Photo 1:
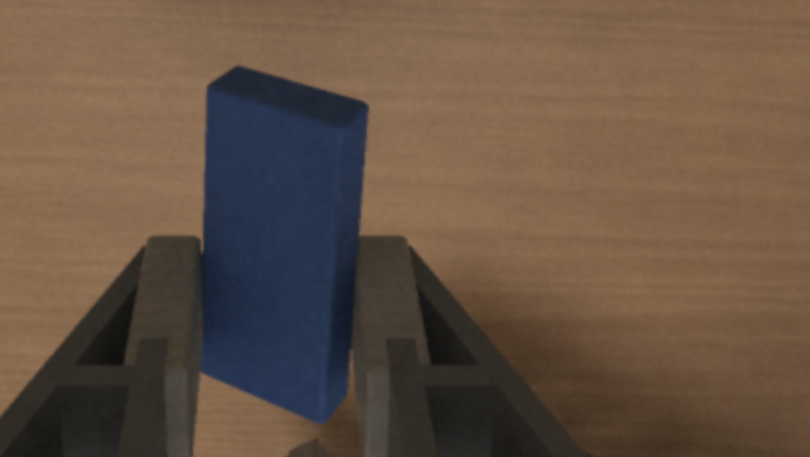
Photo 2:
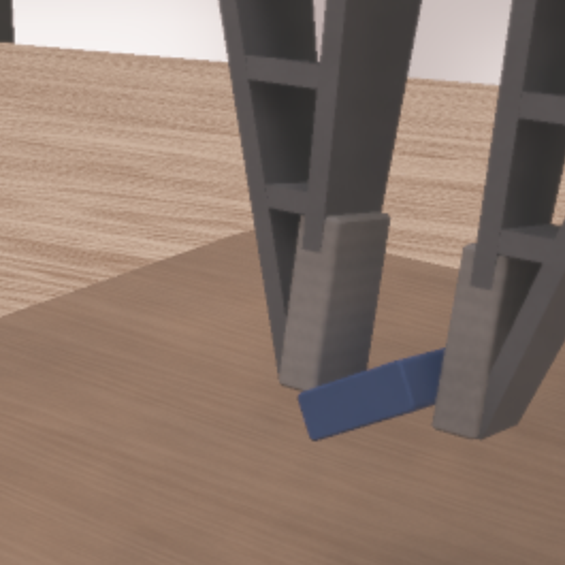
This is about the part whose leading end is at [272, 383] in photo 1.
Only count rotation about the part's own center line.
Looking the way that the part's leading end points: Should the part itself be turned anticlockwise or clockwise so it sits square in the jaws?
Anticlockwise
